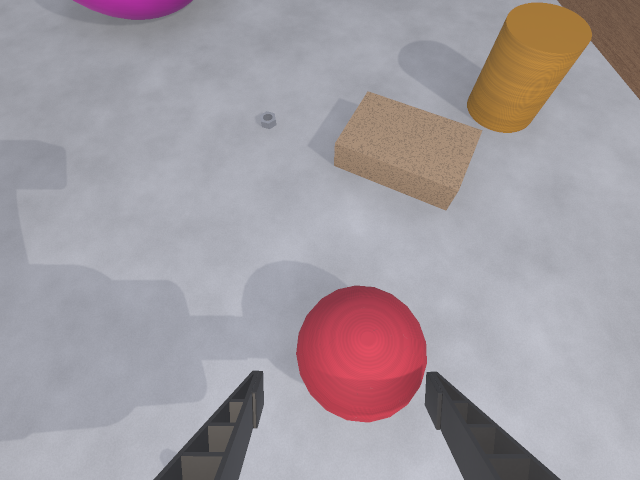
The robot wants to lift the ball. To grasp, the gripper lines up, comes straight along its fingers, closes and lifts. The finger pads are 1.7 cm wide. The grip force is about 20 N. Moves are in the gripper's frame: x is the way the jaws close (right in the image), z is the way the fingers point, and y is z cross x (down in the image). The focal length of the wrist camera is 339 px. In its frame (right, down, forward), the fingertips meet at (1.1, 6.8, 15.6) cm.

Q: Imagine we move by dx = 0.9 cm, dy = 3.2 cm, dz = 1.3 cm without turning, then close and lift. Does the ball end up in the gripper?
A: No.
